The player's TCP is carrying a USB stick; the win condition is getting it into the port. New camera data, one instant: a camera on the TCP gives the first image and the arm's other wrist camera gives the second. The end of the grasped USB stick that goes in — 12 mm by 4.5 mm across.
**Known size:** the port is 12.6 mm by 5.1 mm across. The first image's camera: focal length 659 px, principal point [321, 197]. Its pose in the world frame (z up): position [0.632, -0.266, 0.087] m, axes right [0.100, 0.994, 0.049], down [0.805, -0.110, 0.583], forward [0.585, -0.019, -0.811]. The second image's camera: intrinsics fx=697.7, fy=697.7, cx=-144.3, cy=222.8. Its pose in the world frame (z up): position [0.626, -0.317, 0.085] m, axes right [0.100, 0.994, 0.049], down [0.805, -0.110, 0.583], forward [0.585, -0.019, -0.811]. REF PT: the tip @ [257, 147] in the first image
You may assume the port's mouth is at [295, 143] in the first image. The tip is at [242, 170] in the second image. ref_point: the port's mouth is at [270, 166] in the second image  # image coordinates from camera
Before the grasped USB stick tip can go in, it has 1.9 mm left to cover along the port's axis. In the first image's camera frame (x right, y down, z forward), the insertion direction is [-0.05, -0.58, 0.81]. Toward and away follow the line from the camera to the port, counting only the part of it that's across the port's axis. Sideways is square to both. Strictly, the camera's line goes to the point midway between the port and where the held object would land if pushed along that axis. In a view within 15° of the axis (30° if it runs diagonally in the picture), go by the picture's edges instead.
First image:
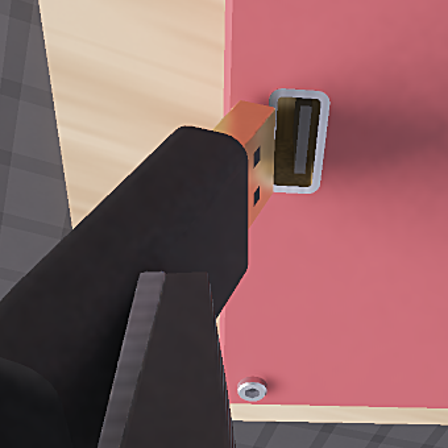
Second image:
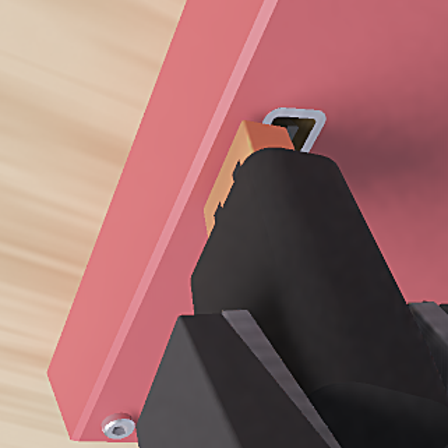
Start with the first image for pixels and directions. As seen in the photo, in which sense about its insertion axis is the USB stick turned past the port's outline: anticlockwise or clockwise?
anticlockwise
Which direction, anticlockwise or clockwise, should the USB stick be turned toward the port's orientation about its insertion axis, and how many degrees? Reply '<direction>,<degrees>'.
clockwise,2
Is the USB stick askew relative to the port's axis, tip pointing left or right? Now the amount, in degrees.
20° right
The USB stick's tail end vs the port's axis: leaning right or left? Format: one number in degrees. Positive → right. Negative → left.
-20
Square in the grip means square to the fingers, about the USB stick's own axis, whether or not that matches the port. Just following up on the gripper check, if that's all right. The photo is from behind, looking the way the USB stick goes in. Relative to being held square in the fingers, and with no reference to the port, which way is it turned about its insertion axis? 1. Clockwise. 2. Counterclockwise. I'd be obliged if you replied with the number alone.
1
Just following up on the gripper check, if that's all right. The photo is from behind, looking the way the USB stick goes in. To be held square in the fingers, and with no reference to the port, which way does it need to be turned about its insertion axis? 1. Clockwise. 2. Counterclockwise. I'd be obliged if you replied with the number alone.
2
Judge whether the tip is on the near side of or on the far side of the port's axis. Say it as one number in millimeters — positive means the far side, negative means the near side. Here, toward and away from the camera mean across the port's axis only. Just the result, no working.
-1
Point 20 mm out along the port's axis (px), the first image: [299, 250]
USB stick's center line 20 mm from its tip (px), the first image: [177, 249]
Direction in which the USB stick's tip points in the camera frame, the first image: [0.30, -0.54, 0.78]
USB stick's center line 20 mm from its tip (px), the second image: [272, 278]
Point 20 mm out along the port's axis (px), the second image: [386, 278]
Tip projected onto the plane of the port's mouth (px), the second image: [234, 161]
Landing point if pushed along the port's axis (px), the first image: [257, 139]
